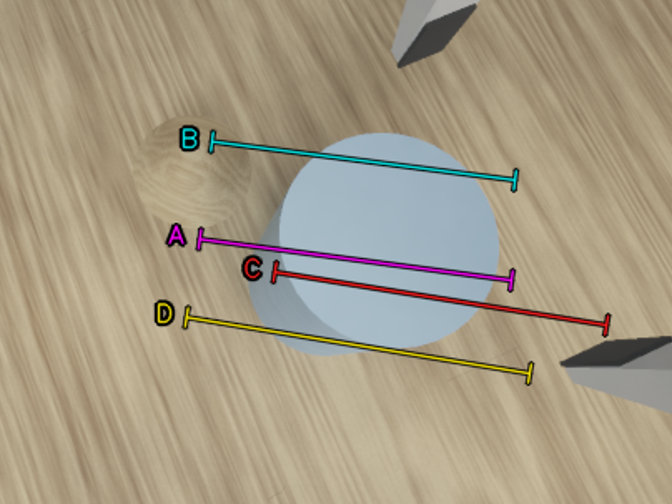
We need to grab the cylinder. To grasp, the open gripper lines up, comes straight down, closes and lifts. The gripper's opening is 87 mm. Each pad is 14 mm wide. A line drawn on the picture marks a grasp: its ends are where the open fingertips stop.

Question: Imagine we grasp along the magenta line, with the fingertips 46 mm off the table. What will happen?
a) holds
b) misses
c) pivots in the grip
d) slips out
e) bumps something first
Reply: a
